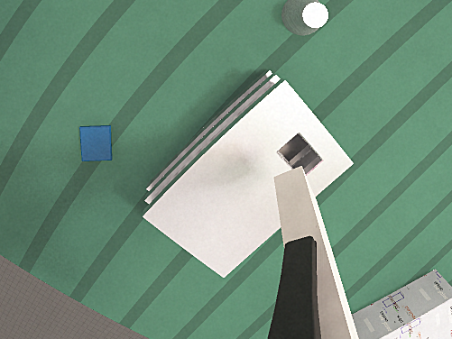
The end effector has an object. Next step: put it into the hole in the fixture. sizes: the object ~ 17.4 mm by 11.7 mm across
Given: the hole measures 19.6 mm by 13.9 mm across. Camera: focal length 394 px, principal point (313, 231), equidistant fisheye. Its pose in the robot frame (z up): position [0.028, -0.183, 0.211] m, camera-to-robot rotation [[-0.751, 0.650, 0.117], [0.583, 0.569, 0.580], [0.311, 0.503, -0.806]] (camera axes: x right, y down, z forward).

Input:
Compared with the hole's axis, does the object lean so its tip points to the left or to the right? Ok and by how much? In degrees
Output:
Right, 9.4°
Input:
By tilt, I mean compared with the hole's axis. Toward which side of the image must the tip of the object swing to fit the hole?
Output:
Left
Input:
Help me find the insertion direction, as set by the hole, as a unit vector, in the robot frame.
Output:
[0.00, 0.00, -1.00]
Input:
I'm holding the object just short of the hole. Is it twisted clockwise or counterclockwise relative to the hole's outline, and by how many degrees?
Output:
Clockwise, 17.2 degrees.
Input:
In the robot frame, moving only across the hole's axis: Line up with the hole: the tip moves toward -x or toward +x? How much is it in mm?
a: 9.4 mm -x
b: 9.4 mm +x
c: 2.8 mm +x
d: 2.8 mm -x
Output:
a
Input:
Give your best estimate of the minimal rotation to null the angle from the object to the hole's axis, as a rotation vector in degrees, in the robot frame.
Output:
[-3, -10, 0]
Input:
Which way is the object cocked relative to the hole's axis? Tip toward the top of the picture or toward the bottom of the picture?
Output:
Up
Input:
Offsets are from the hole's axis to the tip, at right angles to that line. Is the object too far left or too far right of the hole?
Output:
left
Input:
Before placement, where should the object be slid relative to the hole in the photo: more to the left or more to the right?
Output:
It should be slid more to the right.
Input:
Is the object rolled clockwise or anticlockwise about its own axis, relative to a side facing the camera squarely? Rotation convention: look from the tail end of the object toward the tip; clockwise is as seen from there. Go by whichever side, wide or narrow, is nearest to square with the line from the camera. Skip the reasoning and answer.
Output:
Anticlockwise
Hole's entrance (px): (300, 156)
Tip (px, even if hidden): (295, 188)
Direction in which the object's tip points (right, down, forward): [-0.15, -0.58, 0.80]
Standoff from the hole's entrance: 35.6 mm
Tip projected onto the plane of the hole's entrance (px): (275, 157)
